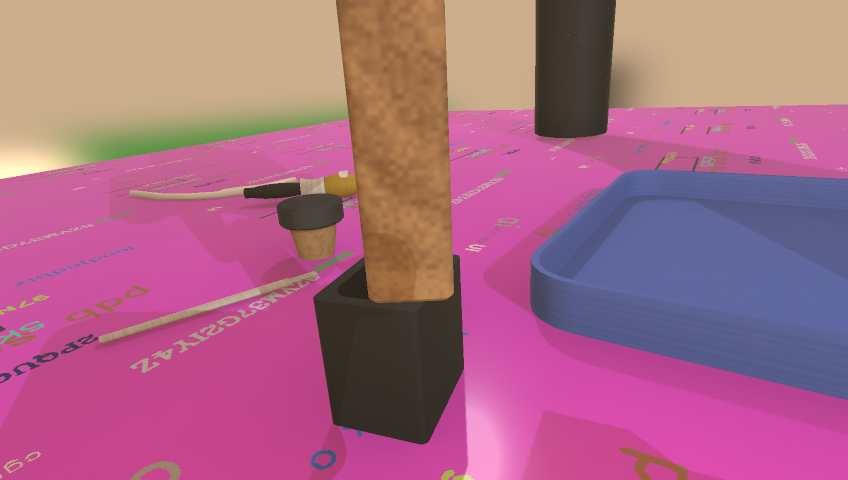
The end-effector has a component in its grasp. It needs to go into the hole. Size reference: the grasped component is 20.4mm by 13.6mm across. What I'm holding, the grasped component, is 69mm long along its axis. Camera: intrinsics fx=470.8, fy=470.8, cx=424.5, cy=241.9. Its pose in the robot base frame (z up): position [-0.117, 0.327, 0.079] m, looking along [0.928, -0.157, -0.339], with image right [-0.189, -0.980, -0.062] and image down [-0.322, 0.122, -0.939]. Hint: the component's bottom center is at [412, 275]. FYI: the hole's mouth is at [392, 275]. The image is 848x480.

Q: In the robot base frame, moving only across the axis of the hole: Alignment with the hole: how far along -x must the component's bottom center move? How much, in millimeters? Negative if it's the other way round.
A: -29
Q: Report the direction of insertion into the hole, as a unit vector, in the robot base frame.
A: [0.00, 0.00, -1.00]
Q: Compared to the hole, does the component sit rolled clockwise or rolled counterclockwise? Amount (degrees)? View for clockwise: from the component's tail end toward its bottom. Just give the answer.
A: 20° counterclockwise
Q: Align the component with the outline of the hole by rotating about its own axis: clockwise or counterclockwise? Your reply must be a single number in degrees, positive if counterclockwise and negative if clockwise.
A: -20
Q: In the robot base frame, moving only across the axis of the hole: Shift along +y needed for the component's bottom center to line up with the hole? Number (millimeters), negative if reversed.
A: +1
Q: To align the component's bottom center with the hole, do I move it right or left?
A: Left
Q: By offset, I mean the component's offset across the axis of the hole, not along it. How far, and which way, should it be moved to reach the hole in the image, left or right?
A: 4 mm left
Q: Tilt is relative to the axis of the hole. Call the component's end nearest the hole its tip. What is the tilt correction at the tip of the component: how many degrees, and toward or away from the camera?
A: 3° toward the camera
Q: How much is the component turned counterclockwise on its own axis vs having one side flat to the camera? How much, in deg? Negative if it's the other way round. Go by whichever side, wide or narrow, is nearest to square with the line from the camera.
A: -3
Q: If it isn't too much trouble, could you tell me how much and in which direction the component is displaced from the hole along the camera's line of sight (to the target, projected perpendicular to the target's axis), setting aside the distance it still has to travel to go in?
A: 29 mm toward the camera
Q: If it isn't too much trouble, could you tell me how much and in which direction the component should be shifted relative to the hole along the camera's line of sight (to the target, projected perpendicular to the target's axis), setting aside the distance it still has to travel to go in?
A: 29 mm away from the camera
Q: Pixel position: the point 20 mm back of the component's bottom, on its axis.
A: [404, 162]
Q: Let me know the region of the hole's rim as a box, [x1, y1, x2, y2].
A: [328, 253, 446, 304]
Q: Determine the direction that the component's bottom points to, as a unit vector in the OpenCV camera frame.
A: [0.05, 0.92, 0.38]
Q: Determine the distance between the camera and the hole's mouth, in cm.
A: 11.4 cm
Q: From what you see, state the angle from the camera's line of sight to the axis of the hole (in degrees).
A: 67
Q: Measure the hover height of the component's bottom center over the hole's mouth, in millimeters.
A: 12
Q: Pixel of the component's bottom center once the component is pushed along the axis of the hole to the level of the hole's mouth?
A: [417, 335]
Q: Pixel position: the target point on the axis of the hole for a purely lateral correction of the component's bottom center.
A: [387, 227]
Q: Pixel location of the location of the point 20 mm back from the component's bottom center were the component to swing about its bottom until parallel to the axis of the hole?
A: [403, 161]
